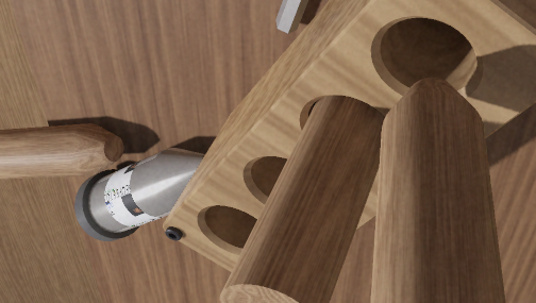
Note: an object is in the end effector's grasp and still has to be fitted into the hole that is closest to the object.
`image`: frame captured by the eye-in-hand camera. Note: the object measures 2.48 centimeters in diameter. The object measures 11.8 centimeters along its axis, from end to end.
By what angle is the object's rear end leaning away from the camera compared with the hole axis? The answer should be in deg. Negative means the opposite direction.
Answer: -11

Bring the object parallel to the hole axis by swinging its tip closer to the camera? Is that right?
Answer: Yes

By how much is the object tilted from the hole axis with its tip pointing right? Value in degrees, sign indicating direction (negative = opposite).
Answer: -11

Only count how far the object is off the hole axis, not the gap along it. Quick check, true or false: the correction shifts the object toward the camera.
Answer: True

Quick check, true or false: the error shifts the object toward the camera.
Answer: False
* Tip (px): (431, 96)
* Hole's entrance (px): (426, 62)
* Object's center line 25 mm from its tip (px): (433, 161)
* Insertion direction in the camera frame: [0.24, -0.63, 0.74]
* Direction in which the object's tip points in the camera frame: [0.00, -0.54, 0.84]
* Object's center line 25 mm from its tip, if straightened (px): (408, 169)
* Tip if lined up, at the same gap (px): (419, 81)
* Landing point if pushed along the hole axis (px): (438, 77)
